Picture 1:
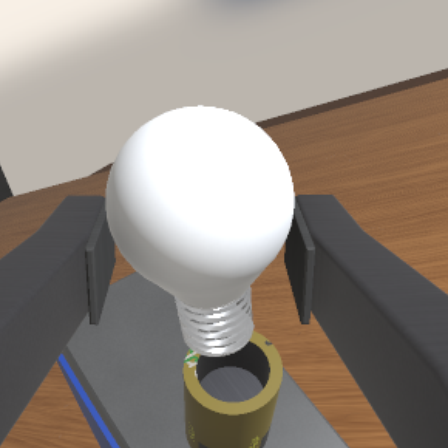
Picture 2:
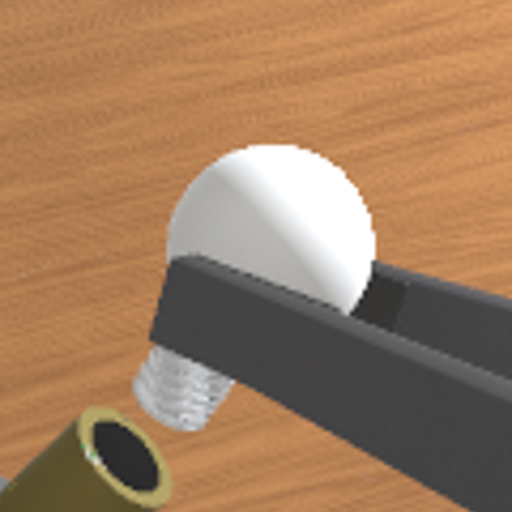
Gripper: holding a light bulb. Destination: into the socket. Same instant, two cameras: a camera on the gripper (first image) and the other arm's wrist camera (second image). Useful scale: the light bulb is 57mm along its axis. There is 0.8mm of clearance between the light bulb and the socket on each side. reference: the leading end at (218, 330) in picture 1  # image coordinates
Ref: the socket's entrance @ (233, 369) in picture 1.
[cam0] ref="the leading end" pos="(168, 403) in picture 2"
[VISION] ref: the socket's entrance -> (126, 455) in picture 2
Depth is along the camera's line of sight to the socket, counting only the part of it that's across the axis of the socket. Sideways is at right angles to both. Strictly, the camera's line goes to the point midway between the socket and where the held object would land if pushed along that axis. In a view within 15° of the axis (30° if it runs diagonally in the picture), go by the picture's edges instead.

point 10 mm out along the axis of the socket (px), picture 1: (235, 350)
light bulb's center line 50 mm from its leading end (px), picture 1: (192, 152)
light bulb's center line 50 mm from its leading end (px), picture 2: (301, 198)
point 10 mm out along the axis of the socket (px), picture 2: (158, 427)
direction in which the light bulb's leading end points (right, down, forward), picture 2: [-0.44, 0.71, 0.56]
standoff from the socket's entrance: 17.3 mm
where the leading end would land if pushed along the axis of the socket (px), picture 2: (111, 454)
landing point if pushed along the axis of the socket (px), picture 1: (216, 364)
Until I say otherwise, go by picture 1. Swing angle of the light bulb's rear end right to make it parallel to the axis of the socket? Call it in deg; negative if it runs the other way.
7
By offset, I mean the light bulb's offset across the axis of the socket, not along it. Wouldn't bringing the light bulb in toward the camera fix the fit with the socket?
Yes
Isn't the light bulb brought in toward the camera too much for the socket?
No
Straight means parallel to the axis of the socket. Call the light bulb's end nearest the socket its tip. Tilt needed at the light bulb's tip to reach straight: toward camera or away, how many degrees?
Away, 11°
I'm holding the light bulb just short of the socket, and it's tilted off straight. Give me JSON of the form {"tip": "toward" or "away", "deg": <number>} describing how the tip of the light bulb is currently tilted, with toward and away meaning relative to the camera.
{"tip": "toward", "deg": 11}
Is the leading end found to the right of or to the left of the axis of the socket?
left
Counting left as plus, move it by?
-4.3 mm
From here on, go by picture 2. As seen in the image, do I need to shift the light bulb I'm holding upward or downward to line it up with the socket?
downward
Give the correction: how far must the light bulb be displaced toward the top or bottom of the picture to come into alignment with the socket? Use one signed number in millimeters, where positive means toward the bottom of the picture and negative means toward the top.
+2.1 mm
